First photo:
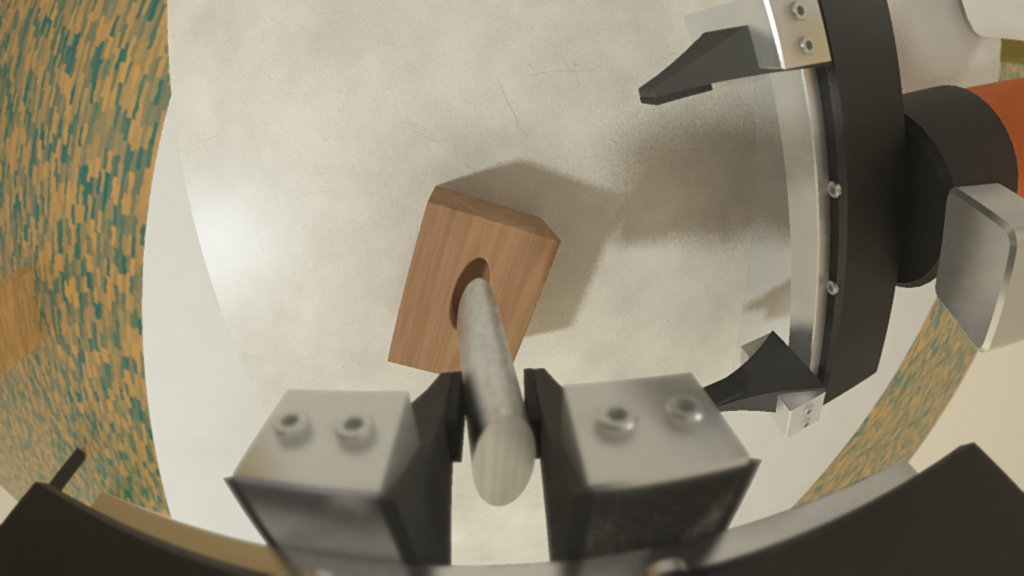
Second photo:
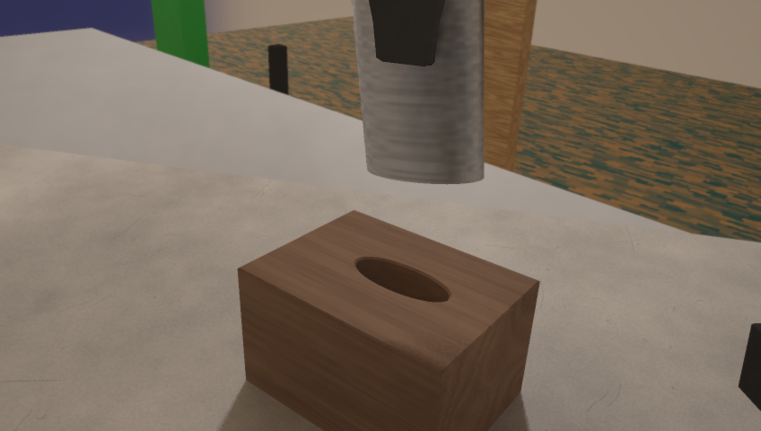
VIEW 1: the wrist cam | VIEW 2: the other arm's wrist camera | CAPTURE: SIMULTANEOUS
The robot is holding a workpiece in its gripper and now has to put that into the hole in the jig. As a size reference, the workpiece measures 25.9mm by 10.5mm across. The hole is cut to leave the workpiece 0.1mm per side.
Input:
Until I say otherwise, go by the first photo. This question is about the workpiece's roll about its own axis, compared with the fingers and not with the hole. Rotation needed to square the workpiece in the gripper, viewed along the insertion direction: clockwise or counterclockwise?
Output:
Counterclockwise
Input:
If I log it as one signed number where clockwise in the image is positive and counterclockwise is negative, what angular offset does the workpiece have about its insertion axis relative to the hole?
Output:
-16°
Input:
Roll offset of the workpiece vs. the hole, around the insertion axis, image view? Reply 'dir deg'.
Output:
ccw 16
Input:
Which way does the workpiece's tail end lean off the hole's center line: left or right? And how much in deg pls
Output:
3° right
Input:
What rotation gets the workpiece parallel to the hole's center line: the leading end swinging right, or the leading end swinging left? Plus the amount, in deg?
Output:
3° right
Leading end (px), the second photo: [423, 172]
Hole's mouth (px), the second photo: [400, 278]
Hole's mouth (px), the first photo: [470, 295]
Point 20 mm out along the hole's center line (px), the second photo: [405, 201]
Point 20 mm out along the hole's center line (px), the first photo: [471, 324]
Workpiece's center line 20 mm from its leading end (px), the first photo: [486, 374]
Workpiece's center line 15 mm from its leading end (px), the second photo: [420, 104]
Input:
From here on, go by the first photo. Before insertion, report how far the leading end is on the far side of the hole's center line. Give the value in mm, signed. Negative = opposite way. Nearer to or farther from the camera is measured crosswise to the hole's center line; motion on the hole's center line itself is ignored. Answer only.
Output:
-4.1
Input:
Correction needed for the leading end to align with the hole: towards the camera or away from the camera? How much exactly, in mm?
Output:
4.1 mm away
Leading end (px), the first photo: [477, 324]
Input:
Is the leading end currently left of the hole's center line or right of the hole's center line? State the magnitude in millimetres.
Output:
1.7 mm right
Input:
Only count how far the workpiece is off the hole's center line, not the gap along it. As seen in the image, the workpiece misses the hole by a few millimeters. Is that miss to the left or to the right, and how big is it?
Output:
To the right, 1.7 mm
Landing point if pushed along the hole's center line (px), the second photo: [415, 285]
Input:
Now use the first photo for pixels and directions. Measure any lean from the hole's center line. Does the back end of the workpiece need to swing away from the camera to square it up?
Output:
No
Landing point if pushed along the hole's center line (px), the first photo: [474, 283]
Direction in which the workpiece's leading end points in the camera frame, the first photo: [-0.16, -0.46, 0.87]
